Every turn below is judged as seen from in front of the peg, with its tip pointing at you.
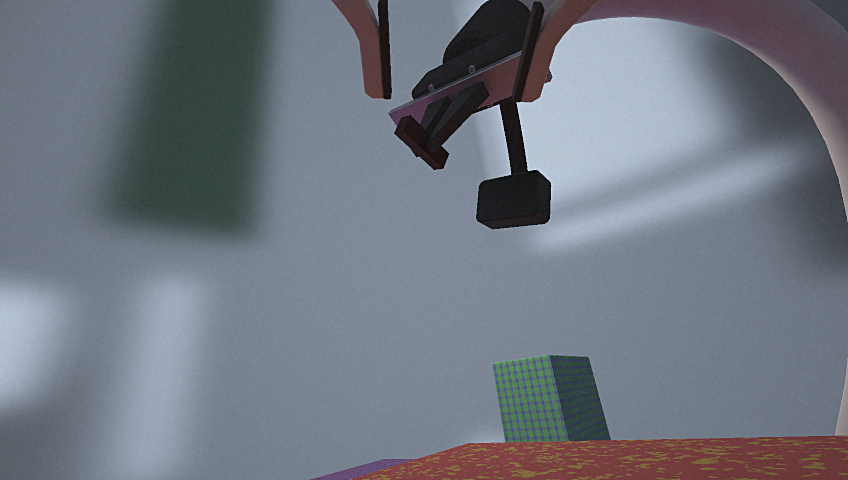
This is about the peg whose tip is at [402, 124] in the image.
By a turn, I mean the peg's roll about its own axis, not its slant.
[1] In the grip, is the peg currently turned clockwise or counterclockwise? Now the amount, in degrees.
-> Clockwise, 9 degrees

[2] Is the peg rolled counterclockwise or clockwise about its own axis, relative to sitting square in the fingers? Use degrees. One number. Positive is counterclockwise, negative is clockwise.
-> -9
